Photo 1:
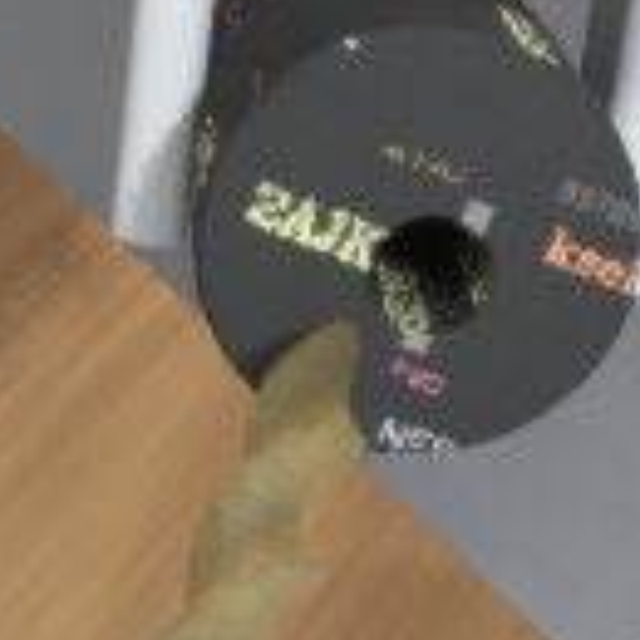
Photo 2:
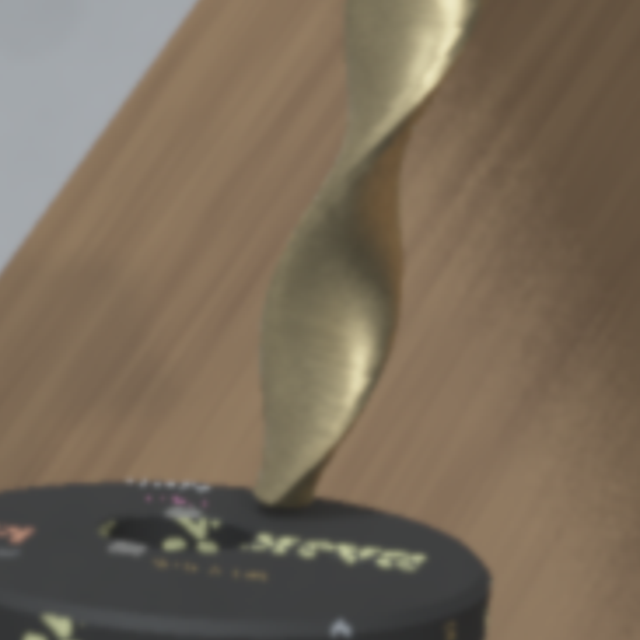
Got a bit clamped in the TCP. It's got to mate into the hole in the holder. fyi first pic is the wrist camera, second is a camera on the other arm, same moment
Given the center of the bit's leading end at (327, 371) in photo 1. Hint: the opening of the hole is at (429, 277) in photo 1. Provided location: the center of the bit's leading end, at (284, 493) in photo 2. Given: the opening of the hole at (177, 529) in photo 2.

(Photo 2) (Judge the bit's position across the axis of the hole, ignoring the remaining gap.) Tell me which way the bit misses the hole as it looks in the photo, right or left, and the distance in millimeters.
Right, 6.9 millimeters
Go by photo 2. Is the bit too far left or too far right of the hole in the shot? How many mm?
Right, 6.9 mm
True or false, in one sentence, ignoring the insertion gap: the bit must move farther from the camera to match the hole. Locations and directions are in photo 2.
False, it must not move farther from the camera.
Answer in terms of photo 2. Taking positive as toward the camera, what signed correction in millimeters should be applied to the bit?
+8.9 mm
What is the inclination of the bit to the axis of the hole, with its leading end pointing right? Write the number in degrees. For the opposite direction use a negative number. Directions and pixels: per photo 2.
-10
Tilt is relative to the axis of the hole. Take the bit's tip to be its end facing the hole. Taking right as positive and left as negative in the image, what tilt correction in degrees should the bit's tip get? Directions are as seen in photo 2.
10°
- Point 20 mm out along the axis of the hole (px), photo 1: (456, 368)
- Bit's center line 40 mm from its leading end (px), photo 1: (250, 585)
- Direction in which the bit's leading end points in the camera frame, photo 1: [0.21, -0.32, 0.92]
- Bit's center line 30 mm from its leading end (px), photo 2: (397, 58)
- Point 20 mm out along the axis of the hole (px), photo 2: (196, 214)
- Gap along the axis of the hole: 1.0 mm
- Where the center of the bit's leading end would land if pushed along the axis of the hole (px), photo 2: (283, 507)
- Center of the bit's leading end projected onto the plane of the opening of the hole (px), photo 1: (327, 367)
